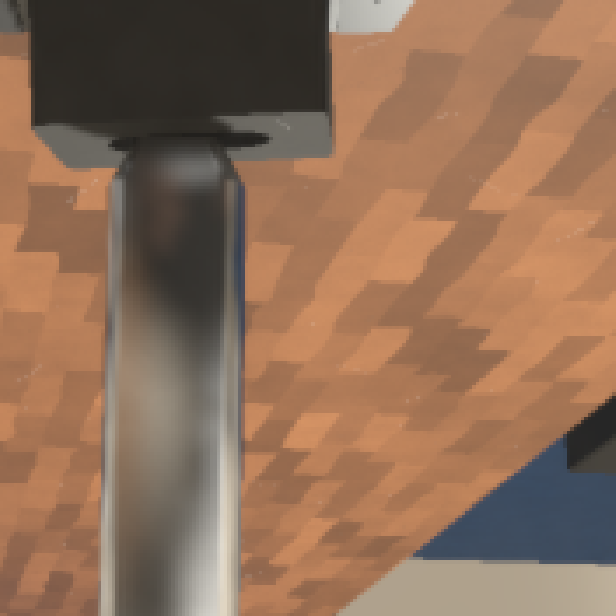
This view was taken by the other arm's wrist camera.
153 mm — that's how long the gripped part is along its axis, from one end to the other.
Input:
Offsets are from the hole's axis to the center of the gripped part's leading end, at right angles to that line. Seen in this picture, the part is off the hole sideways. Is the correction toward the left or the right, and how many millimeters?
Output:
Toward the right, 1.0 mm
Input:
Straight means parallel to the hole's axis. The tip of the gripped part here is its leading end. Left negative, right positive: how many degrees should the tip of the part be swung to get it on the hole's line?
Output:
-3°
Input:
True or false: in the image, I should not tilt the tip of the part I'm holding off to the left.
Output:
False
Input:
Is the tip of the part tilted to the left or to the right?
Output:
The tip is tilted to the right.
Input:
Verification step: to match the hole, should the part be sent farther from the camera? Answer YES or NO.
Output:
YES
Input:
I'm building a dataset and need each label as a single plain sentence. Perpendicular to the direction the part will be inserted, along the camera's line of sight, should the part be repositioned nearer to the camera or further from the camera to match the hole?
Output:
It should be repositioned further from the camera.
